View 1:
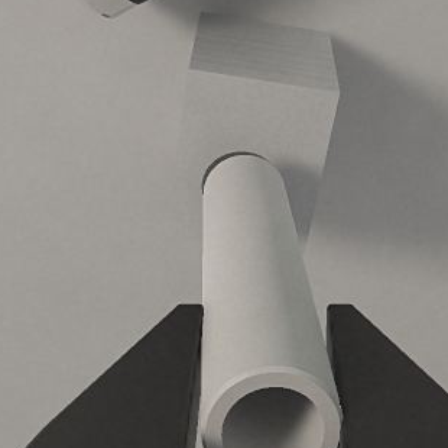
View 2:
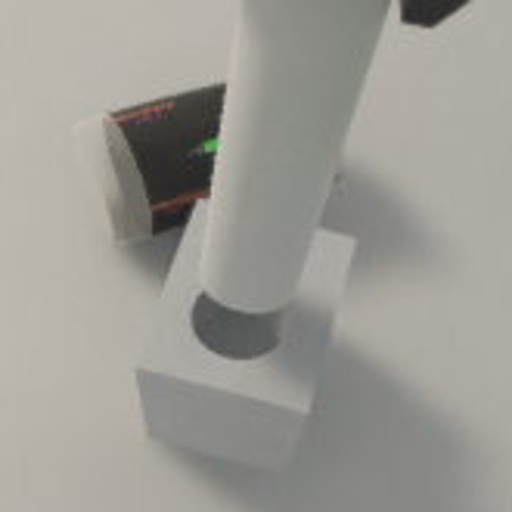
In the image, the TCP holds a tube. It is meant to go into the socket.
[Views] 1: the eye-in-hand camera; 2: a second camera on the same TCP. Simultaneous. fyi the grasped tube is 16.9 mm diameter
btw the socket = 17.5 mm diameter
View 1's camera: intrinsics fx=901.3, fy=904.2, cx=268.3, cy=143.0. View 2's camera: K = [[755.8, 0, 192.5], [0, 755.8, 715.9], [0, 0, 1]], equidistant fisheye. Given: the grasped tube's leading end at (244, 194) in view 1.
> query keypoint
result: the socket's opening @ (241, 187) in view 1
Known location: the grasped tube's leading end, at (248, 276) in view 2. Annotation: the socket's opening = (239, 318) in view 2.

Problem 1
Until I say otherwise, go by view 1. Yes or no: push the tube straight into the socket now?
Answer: No. Swing the tube's rear end 3.2° left and 10.2° away from the camera, pivoting on its leading end. Move the tube 0.6 mm left and 3.6 mm away from the camera. Then push it straight in.
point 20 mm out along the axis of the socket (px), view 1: (239, 237)
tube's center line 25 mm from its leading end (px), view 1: (250, 240)
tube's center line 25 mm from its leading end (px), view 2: (273, 171)
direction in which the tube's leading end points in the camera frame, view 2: [-0.08, 0.15, 0.99]
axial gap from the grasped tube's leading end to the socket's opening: 9.3 mm
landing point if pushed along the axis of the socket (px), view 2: (245, 302)
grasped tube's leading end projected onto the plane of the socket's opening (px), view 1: (245, 173)
